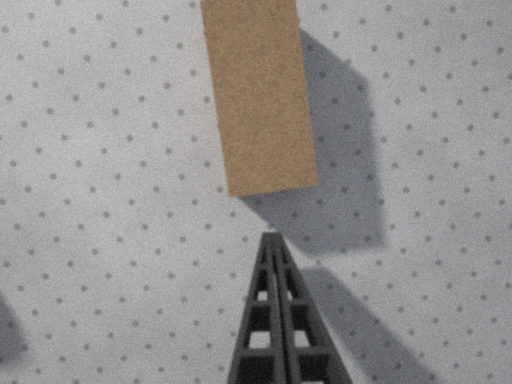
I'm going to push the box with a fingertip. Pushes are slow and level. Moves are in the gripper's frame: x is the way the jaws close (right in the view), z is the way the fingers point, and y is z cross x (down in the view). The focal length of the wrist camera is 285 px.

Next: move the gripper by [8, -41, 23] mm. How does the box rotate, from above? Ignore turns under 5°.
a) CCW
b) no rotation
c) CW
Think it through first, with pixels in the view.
The push goes from [271, 241] to [286, 141].
In the view, it goes mostly up.
The center of mass is at [259, 101].
The push's line passes right of the center of mass.
Pushing up, right of the center of mass, turns it counterclockwise.
Answer: a
